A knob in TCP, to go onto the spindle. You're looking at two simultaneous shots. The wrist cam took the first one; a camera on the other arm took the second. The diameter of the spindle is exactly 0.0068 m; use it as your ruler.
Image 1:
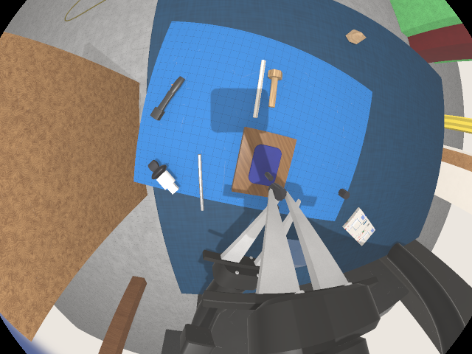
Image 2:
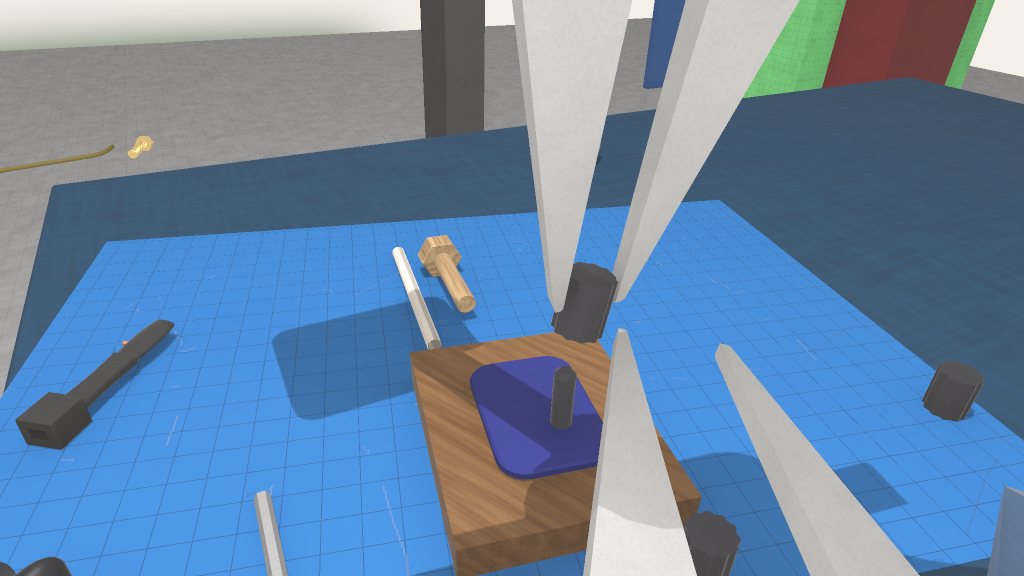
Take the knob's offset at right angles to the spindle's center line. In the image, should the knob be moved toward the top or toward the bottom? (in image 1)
Top

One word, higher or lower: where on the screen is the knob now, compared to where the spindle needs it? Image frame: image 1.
lower

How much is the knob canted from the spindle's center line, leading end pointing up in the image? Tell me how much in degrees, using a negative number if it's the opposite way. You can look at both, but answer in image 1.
0.9
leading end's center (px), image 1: [273, 188]
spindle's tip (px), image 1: [271, 178]
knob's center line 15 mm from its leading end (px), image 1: [280, 193]
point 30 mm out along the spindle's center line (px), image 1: [278, 187]
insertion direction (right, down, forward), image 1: [-0.07, -0.28, 0.96]
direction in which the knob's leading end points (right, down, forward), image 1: [-0.24, -0.29, 0.93]
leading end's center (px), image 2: [576, 329]
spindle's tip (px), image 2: [565, 369]
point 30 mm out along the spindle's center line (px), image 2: [574, 283]
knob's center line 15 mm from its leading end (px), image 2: [589, 281]
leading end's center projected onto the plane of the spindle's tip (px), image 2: [571, 382]
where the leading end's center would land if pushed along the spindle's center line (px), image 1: [269, 183]
